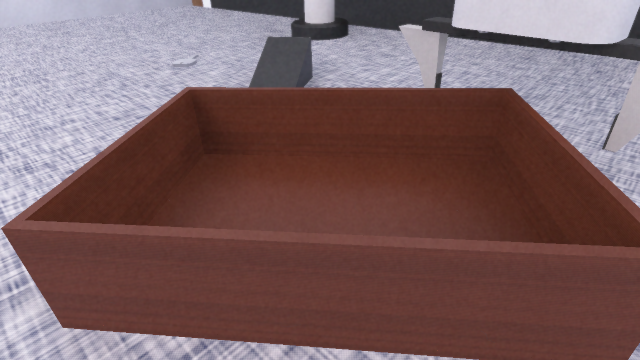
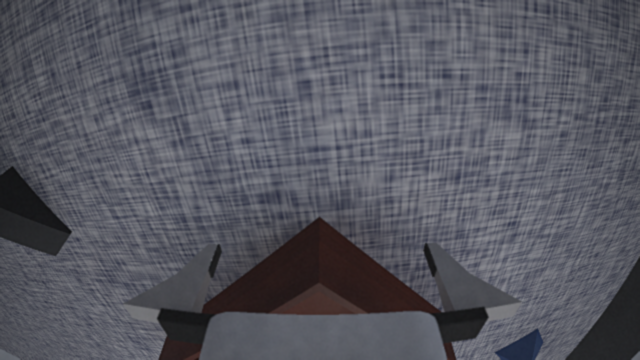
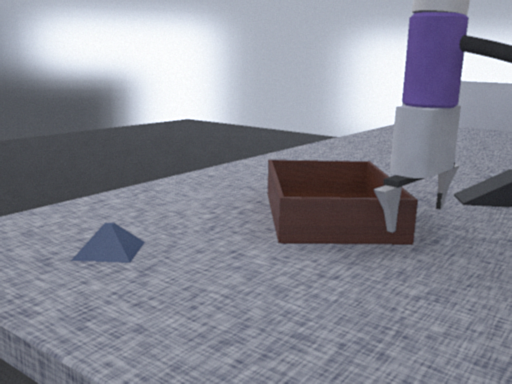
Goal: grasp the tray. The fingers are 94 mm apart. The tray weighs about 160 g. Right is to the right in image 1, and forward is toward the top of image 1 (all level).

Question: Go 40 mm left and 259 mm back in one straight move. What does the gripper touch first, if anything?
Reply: The tray
